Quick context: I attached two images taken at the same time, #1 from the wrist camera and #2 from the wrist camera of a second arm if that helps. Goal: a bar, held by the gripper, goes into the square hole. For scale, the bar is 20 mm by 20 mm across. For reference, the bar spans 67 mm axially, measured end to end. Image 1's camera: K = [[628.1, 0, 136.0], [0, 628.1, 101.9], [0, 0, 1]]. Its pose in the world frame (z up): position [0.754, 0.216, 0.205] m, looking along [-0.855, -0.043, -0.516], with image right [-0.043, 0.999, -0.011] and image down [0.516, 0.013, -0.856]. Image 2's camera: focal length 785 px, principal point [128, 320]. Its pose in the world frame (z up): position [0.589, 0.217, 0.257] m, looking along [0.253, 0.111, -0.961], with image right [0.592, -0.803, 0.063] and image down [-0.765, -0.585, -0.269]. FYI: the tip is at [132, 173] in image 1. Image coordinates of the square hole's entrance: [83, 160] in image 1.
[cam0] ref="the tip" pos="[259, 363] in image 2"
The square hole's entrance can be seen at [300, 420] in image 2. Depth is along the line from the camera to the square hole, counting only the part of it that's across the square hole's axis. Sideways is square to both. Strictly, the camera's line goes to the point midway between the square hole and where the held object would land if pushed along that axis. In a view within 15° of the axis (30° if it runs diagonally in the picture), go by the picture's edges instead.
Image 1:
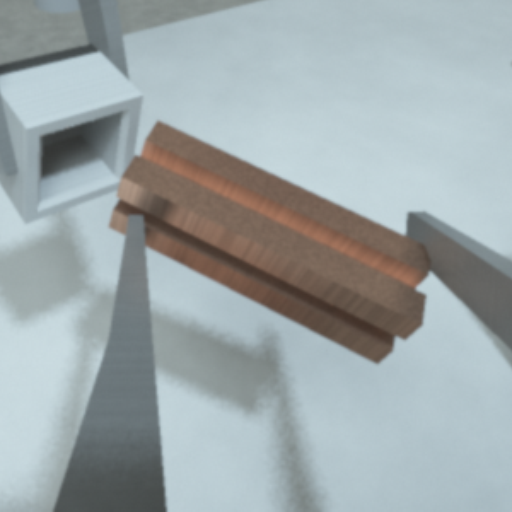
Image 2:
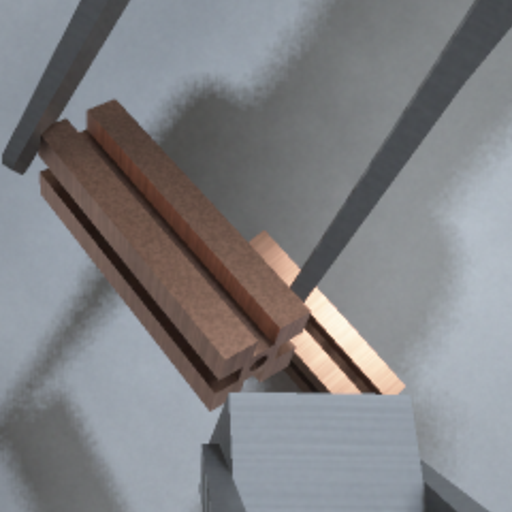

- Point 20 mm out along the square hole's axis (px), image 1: [126, 214]
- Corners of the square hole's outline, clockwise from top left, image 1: [44, 138], [125, 114], [117, 178], [42, 205]
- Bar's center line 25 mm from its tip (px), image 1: [229, 220]
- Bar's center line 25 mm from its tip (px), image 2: [183, 273]
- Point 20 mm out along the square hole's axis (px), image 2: [292, 322]
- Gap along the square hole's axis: 10.7 mm
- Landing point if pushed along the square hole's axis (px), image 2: [262, 417]
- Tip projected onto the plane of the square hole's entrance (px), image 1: [110, 146]
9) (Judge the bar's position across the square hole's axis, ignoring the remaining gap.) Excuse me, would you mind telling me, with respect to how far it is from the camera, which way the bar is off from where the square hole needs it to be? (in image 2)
Too near the camera
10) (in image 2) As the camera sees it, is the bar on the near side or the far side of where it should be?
the near side
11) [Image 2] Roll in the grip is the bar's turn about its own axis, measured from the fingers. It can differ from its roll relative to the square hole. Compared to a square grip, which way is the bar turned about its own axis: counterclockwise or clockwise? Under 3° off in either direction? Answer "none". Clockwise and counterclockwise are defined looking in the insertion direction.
Clockwise
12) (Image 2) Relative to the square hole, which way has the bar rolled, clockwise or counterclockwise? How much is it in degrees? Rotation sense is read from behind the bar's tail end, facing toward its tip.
4.8° counterclockwise
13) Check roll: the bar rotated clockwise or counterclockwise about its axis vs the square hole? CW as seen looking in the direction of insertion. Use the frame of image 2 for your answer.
Counterclockwise
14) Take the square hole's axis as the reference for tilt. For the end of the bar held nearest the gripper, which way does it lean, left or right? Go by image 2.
left
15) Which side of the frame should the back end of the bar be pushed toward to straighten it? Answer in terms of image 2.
Right
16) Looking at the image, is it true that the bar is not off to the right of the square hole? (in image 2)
Yes
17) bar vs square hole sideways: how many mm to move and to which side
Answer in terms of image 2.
6.9 mm, right
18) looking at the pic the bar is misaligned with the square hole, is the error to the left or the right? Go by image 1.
to the right
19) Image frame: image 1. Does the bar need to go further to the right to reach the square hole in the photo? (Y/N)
N
